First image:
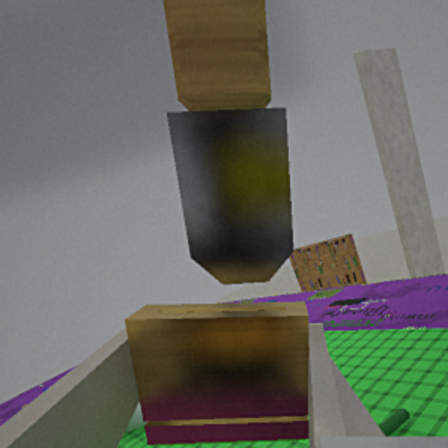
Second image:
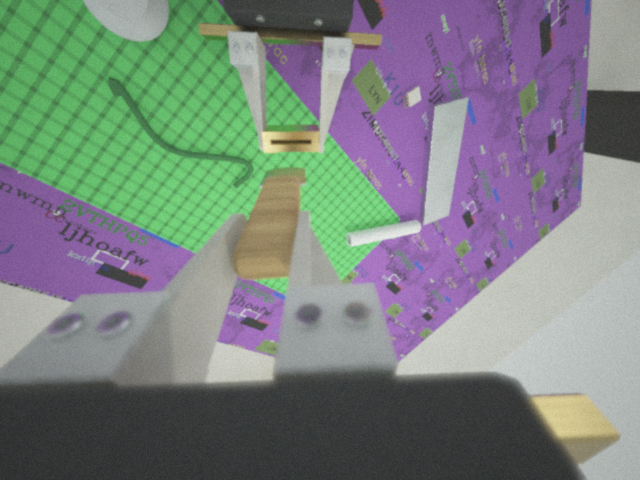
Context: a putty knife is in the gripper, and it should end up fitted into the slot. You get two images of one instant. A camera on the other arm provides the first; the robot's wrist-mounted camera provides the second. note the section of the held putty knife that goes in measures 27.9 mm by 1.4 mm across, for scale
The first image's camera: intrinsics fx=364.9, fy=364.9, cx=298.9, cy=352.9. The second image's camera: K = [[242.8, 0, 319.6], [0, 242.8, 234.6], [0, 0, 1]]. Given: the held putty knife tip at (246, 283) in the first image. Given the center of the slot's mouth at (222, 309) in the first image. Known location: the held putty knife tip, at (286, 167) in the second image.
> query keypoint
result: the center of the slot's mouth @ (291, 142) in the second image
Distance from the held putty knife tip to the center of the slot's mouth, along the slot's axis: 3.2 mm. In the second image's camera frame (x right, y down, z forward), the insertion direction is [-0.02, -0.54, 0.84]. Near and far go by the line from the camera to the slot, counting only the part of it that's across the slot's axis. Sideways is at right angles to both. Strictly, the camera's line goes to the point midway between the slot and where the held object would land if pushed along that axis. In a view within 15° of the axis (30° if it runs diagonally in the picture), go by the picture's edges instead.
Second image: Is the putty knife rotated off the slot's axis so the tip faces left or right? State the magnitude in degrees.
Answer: left, 1 degree
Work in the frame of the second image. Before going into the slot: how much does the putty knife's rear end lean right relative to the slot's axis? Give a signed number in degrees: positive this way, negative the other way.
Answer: 1
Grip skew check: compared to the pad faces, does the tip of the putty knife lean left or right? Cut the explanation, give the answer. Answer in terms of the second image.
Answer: left
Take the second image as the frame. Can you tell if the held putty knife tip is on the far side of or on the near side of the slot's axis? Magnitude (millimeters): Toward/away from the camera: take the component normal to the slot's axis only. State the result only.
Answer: far side, 18 mm
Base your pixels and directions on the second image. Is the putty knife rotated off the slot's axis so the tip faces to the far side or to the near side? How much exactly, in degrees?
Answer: far side, 3 degrees
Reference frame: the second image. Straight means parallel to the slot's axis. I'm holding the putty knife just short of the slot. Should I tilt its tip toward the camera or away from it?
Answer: Toward the camera.
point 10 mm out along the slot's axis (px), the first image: (218, 267)
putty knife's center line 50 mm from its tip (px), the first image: (222, 64)
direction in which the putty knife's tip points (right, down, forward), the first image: [0.05, 0.92, 0.40]
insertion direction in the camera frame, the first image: [0.01, 0.93, 0.36]
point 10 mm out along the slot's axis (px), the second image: (289, 145)
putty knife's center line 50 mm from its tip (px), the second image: (281, 190)
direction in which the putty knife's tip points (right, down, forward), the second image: [-0.06, -0.50, 0.86]
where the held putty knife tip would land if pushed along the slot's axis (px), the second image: (286, 166)
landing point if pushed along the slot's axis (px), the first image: (246, 294)
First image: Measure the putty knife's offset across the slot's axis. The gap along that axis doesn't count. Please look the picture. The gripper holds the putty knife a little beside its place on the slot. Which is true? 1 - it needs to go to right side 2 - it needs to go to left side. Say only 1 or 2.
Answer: 2
